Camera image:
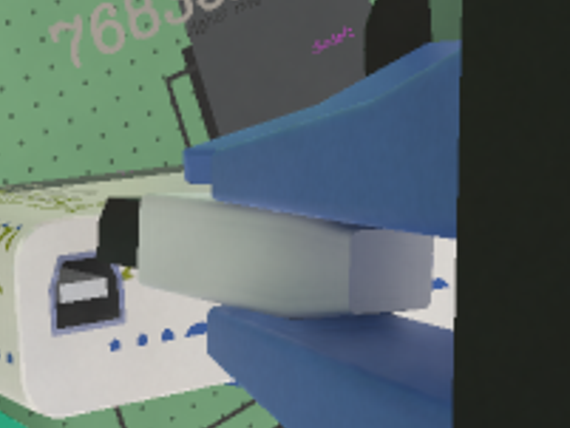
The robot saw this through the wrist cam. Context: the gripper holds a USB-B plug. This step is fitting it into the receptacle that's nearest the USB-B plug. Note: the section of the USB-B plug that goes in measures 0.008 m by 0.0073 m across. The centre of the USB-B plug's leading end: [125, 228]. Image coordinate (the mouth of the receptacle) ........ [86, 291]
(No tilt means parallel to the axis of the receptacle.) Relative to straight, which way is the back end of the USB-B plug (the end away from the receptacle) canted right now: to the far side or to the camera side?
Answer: Far side
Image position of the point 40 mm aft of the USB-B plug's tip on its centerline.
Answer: [384, 269]
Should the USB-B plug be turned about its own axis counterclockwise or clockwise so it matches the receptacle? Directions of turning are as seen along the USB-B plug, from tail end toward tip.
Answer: Counterclockwise
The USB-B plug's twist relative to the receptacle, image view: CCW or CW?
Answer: CW
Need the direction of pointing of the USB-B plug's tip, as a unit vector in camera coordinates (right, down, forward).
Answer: [-0.54, -0.02, 0.84]
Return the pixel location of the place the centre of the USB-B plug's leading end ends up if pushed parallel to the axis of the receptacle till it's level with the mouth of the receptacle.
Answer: [95, 223]
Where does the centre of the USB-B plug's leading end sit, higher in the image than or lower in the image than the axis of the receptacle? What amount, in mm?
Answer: Higher, 8.2 mm
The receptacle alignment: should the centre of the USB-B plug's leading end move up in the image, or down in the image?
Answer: Down
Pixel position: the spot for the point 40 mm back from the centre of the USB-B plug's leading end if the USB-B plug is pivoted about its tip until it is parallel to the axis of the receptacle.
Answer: [353, 264]
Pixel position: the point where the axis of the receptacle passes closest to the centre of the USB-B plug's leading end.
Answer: [116, 299]
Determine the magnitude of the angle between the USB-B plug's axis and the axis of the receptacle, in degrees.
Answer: 5.5 deg
